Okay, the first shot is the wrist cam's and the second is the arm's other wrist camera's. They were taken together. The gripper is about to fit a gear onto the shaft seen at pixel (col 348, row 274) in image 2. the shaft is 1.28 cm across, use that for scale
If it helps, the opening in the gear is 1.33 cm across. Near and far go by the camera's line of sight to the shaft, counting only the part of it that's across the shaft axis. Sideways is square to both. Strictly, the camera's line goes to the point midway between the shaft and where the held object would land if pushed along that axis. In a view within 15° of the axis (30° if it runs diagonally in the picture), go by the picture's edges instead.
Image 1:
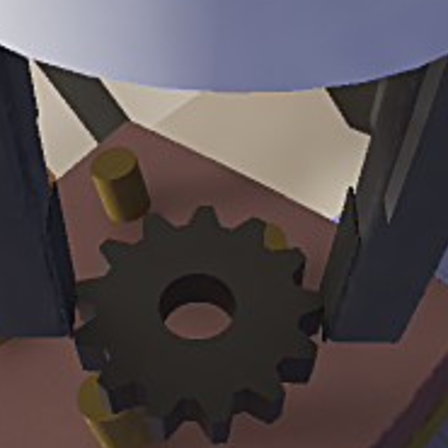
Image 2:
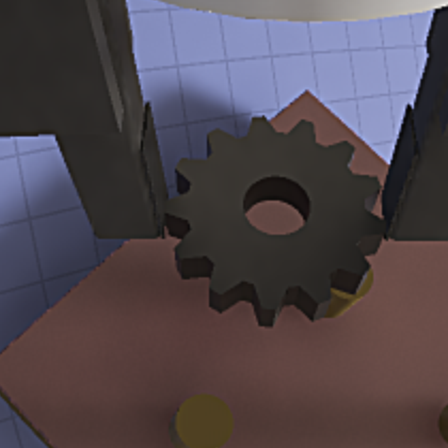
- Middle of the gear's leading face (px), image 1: [198, 333]
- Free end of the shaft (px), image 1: [105, 394]
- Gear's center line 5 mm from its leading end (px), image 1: [197, 319]
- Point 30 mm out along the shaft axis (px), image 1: [59, 313]
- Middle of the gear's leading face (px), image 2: [273, 227]
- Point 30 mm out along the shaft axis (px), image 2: [396, 227]
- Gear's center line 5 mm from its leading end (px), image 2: [275, 216]
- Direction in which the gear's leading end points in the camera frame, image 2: [-0.03, 0.41, 0.91]
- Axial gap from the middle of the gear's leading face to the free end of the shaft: 20.8 mm
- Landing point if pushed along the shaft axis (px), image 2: [253, 261]
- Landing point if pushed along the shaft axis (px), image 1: [216, 389]

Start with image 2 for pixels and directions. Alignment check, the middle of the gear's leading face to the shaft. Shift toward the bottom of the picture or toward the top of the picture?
Down

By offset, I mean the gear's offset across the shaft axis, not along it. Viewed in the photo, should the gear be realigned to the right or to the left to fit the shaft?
Right

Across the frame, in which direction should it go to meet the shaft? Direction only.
right

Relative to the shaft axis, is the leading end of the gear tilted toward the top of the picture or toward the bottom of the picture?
Down

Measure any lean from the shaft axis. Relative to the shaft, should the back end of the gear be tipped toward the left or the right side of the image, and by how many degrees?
Toward the right side, 9 degrees

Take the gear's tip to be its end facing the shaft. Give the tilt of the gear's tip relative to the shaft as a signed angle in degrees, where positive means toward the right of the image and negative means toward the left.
+9°

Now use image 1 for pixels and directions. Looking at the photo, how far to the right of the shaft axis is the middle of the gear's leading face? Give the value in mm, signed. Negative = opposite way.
+21.6

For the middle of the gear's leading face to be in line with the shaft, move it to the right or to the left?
Left

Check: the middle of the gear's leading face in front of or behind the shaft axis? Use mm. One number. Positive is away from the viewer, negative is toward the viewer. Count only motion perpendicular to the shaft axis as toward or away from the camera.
-10.1

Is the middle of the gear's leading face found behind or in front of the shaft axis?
In front
